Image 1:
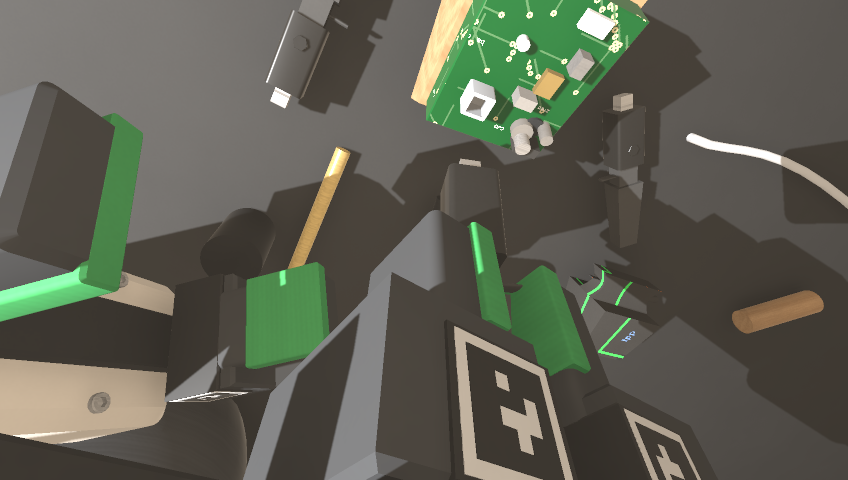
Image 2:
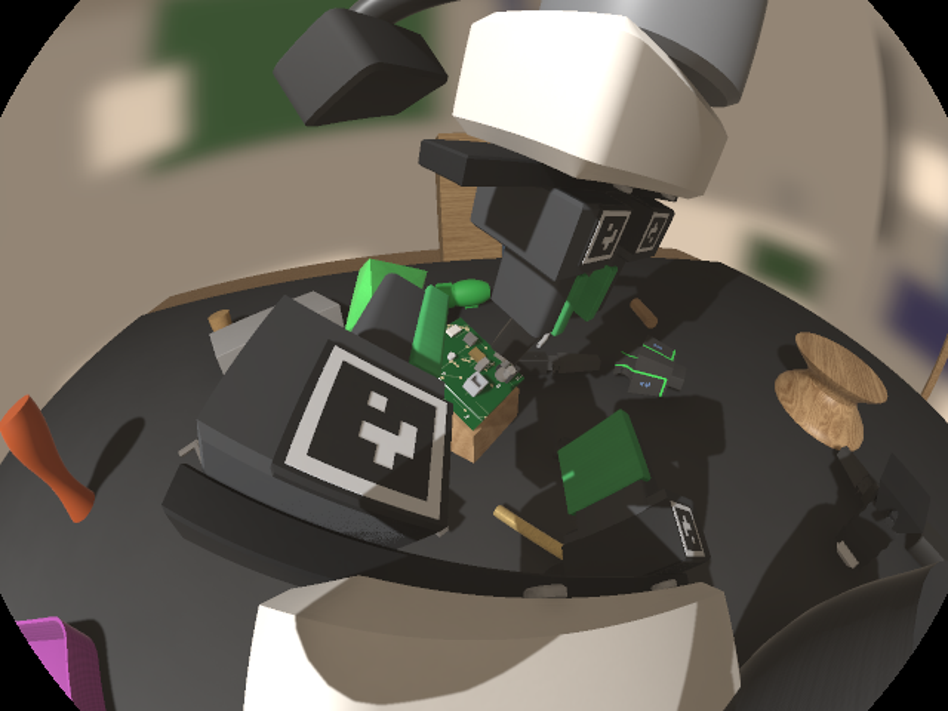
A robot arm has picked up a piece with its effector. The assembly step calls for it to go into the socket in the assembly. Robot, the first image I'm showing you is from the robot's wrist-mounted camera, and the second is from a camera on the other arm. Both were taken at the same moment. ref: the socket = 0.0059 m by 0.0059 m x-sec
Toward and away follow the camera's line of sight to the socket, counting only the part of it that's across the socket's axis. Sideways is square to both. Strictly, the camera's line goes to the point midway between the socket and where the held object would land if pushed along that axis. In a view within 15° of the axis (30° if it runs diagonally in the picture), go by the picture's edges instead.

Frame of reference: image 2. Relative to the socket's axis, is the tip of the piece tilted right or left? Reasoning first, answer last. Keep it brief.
Tip at (500, 355)
10 mm back along its center line: (512, 342)
If it were straight, that would be at (511, 341)
The difference has a component of 0.8 px right
At about 2.38 px/mm, that's 0.8 / 2.38 = 0.3 mm
Its back end leans asin(0.3 / 10) = 2° that way, so its tip points left
So: left
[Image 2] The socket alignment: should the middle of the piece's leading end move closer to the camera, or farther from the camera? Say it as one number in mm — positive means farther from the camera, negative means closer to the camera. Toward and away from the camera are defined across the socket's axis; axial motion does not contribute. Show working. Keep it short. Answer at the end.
Image 2: tip at (500, 355), socket at (478, 380)
Image 1: tip at (467, 166), socket at (478, 107)
Let g be the gap along the axis, d the offset away from image 2's camera, and s the offset to the right in image 2
s ≈ 1.1 mm
In image 2 it looks 14.8 mm out along the axis: 0.67 g + 0.74 d = 14.8
In image 1 it looks -4.3 mm across the axis (right is positive): 0.91 d - 0.42 s = -4.3
Solving: g = 26.7 mm, d = -4.2 mm
So: 4.2
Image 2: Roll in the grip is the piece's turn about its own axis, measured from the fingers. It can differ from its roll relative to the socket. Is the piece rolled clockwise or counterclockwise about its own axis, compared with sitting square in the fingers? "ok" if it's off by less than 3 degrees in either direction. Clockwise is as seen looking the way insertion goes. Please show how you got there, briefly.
Across its tip, its midline runs from (495, 351) to (505, 359)
Square in the fingers, that would run from (497, 350) to (504, 360)
So it's rolled about 27° counterclockwise
So: counterclockwise
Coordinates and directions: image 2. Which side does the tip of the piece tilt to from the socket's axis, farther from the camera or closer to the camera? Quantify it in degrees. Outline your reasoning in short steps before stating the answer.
If it were straight, the piece would be seen about 48° from end-on
It's seen about 48° from end-on
Its back end leans 48 - 48 = 0°
So: 0 degrees
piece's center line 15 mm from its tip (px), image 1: (469, 210)
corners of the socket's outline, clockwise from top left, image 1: (474, 96), (491, 102), (481, 117), (465, 111)
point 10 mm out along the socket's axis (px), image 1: (480, 127)
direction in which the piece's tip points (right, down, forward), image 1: [0.03, -0.83, 0.56]
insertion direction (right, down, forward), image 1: [0.02, -0.81, 0.59]
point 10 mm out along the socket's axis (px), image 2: (486, 369)
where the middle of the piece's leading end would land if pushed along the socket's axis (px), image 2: (476, 387)
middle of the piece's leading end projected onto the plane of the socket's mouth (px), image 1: (464, 107)
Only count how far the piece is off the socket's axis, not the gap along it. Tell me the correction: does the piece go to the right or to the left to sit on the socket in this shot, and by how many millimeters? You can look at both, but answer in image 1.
To the right, 4.3 millimeters
